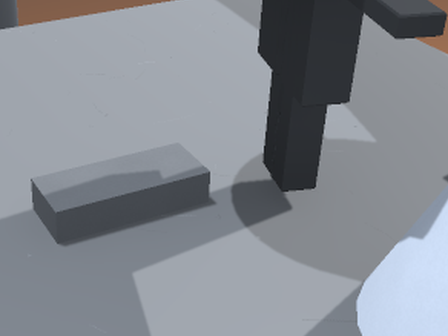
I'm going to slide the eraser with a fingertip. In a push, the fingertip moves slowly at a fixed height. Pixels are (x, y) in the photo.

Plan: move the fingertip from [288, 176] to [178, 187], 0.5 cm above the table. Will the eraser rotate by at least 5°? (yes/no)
no
